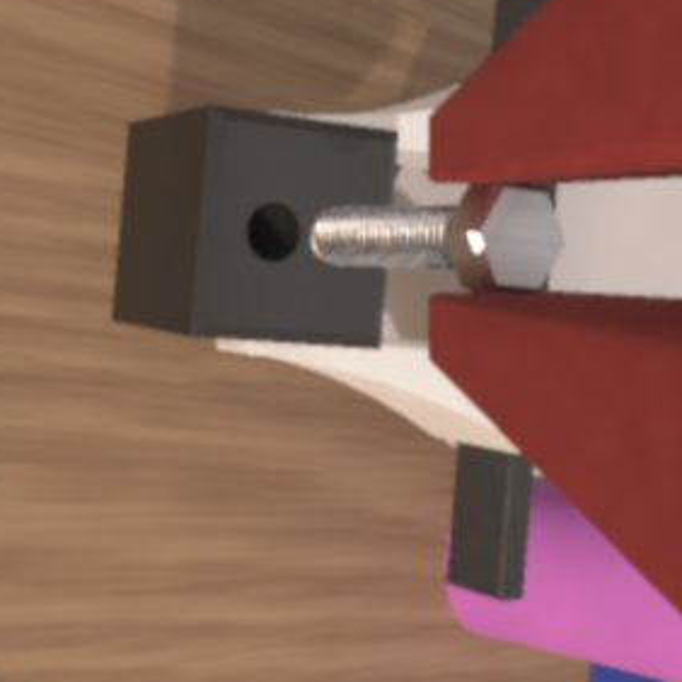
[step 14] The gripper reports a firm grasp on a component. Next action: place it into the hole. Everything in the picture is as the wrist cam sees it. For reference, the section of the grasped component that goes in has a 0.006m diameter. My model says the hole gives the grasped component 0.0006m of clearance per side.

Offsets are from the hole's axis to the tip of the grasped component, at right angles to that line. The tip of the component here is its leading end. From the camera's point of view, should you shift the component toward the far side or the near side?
The far side
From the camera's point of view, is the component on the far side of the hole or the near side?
The near side
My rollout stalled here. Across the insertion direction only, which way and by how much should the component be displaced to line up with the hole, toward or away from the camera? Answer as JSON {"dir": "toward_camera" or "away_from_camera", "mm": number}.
{"dir": "away_from_camera", "mm": 3.1}
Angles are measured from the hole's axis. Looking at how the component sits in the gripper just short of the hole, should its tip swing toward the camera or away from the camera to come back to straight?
Its tip should swing 6° away from the camera.
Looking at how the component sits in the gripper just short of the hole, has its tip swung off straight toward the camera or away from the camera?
Its tip has swung 6° toward the camera.
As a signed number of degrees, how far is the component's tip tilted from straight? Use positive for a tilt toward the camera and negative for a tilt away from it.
+6°
